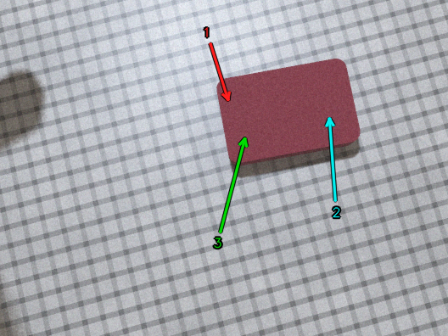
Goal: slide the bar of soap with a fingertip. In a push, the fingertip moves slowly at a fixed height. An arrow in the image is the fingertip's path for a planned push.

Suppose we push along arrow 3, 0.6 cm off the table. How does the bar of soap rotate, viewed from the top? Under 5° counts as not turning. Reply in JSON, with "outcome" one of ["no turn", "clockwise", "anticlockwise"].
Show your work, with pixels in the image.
The push goes from (220, 232) to (244, 138).
In the image, it goes mostly up.
The center of mass is at (286, 112).
The push's line passes left of the center of mass.
Pushing up, left of the center of mass, turns it clockwise.
Answer: {"outcome": "clockwise"}
